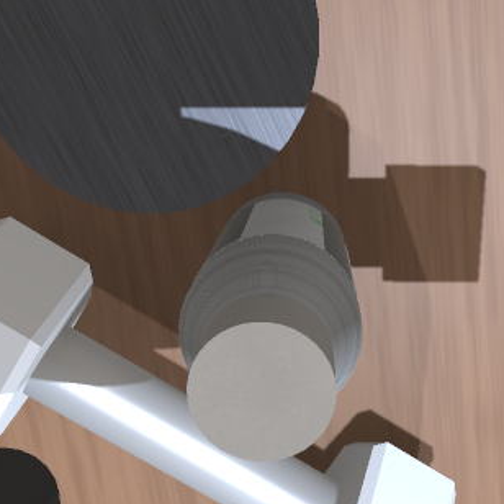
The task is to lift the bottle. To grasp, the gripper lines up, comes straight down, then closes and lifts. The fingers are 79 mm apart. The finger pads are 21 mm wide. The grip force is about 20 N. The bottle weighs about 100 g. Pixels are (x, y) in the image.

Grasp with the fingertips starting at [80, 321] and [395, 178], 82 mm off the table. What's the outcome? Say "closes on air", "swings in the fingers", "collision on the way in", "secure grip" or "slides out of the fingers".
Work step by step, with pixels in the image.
Way in: clear.
The fingers overlap it by 38 mm from their tips.
They meet a corner or a slope.
That's too steep for friction to hold.
Answer: slides out of the fingers
